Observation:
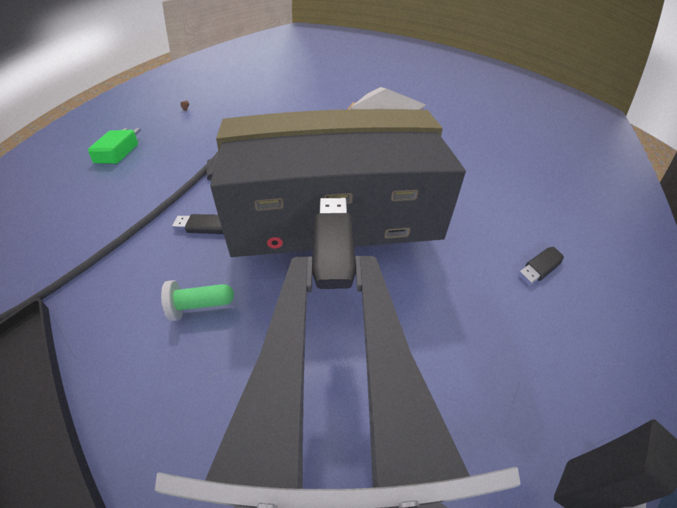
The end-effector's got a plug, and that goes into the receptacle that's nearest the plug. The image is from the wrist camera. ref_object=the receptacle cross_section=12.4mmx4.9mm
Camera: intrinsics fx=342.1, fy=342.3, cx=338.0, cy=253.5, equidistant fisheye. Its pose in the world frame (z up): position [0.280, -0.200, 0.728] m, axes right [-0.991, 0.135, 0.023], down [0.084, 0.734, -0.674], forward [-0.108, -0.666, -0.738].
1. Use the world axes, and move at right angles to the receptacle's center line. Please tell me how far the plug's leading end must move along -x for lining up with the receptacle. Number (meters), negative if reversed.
0.004
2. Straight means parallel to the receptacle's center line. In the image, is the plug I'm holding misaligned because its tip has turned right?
Yes
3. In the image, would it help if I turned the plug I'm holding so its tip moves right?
No
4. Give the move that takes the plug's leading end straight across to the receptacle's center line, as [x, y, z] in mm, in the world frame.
[-4.0, 0.0, -6.4]
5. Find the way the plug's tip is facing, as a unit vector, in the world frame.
[-0.12, -0.99, -0.01]
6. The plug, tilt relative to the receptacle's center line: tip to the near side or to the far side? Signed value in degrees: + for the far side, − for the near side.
2
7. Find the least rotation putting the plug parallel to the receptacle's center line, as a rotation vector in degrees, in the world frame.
[-1, 0, 7]
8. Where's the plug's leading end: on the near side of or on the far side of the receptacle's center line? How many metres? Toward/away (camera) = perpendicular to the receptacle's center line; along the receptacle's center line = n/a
near side, 0.007 m
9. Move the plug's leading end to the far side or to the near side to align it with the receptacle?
far side
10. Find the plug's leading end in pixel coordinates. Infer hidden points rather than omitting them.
[333, 201]
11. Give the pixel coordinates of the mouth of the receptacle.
[338, 199]
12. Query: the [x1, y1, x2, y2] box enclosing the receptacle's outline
[326, 194, 350, 203]
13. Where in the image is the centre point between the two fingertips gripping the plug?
[333, 259]
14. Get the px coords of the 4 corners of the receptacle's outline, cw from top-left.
[326, 196], [350, 194], [350, 202], [326, 203]
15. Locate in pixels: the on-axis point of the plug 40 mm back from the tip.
[333, 266]
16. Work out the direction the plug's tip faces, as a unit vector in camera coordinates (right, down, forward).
[-0.02, -0.73, 0.68]
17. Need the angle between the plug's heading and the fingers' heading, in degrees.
0 degrees
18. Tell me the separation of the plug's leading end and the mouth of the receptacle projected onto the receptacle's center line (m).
0.010 m
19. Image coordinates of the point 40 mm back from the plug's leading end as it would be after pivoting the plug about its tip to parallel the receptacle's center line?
[345, 266]
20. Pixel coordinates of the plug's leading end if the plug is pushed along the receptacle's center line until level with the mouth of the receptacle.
[330, 189]
